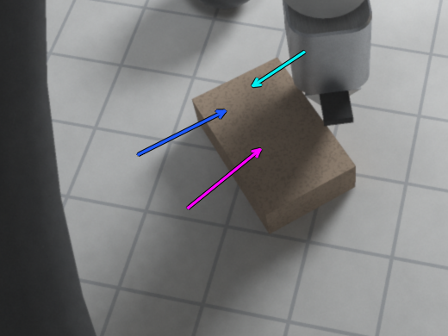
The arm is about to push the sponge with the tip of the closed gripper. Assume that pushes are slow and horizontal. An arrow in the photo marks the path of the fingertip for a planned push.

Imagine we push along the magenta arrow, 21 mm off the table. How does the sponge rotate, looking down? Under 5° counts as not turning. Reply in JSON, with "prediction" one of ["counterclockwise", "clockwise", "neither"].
{"prediction": "neither"}
